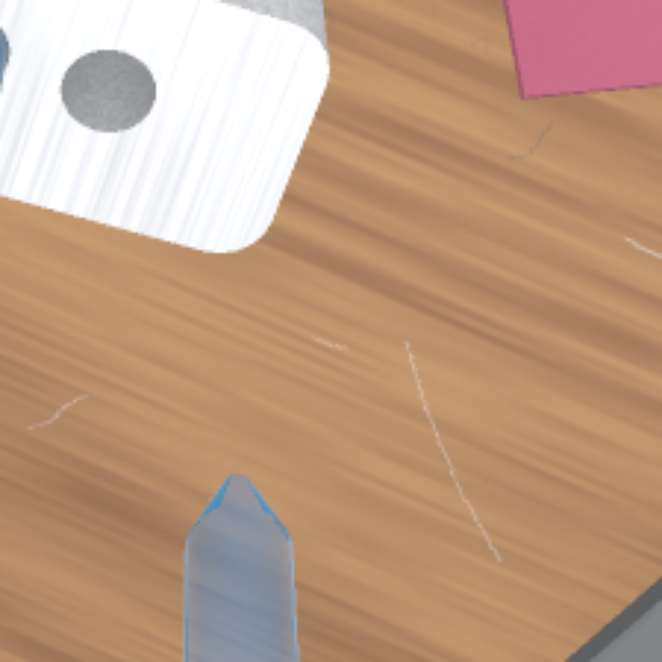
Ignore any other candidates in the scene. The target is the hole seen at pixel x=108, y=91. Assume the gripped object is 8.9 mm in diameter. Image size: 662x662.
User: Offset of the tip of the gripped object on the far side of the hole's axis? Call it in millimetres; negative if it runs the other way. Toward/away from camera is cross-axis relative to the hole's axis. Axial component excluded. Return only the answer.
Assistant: 15
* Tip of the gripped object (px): (237, 483)
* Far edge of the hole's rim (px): (108, 132)
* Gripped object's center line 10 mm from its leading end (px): (239, 567)
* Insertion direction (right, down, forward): [0.00, -0.40, 0.92]
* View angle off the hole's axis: 31°
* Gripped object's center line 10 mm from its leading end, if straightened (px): (239, 567)
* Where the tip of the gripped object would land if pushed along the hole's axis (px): (232, 224)
